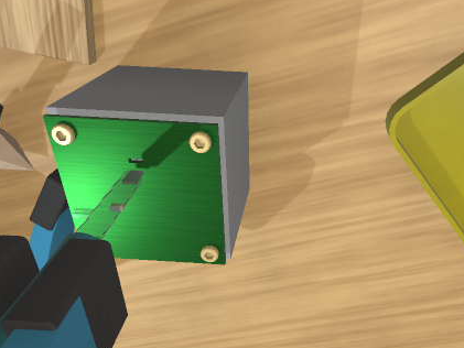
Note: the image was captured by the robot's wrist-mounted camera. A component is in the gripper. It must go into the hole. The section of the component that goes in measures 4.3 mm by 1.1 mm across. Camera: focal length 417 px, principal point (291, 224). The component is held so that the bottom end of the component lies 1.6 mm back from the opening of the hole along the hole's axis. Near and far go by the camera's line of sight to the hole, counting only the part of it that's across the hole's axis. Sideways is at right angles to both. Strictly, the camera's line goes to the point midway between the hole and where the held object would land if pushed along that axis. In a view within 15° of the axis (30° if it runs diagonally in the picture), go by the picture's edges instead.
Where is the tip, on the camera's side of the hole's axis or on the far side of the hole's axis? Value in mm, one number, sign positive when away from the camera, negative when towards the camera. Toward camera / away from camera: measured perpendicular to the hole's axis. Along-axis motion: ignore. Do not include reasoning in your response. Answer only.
2
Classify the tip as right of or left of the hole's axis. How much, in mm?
Right, 2 mm
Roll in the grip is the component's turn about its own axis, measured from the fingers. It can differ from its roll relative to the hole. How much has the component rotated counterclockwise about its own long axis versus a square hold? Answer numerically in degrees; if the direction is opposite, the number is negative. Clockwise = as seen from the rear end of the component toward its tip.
0
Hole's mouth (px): (135, 161)
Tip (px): (137, 171)
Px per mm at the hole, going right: 3.2
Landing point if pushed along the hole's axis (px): (139, 169)
